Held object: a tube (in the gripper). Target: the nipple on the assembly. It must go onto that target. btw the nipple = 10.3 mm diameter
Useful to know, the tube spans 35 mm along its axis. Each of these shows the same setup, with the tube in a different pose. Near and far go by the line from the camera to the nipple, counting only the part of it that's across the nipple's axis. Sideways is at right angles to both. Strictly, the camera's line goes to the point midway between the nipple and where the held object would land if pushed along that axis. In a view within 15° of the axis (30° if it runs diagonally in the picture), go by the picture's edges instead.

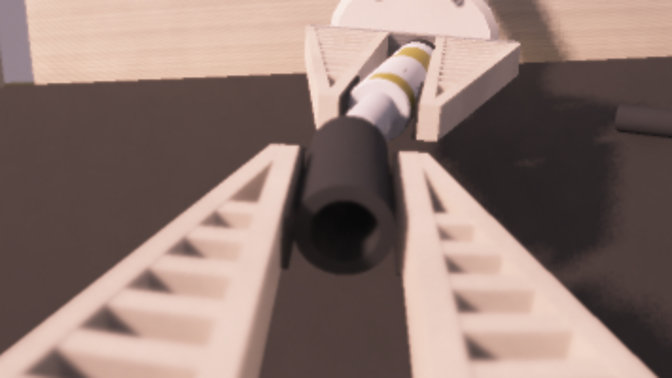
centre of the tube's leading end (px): (348, 151)
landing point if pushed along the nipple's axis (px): (366, 129)

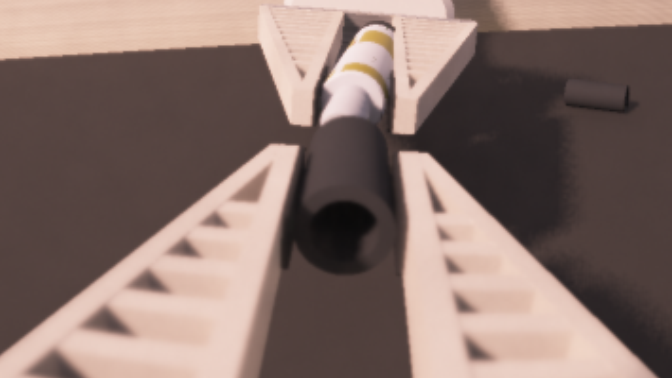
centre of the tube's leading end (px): (348, 151)
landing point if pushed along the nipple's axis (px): (356, 129)

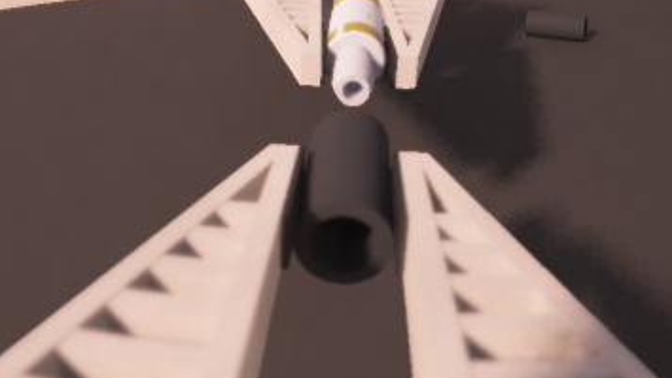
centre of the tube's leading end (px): (349, 144)
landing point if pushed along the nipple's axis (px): (352, 90)

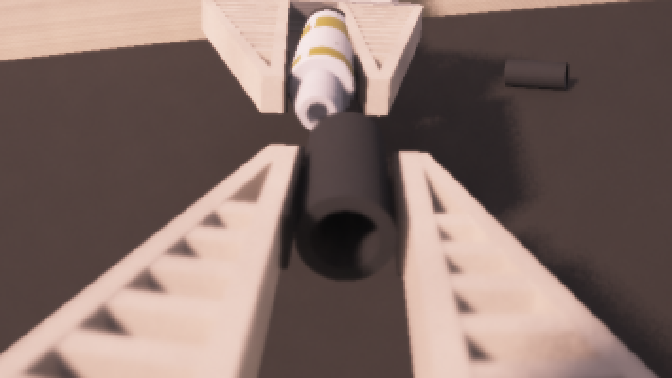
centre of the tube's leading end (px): (346, 146)
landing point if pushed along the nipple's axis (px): (345, 127)

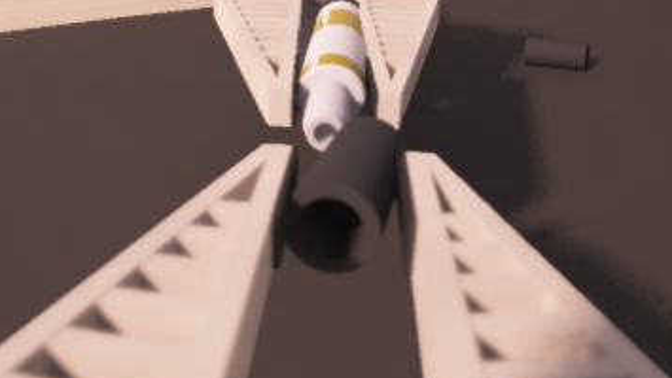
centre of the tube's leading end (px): (369, 153)
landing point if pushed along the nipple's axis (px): (369, 139)

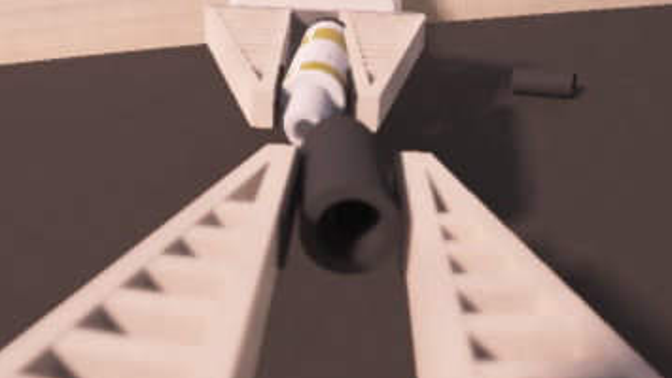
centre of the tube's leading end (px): (339, 151)
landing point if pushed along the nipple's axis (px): (340, 133)

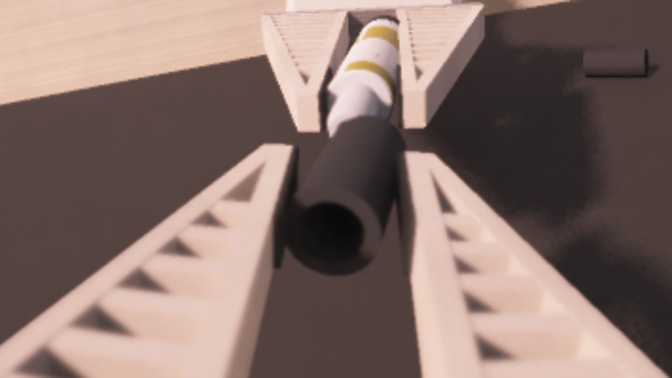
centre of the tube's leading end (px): (368, 151)
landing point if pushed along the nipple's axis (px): (373, 135)
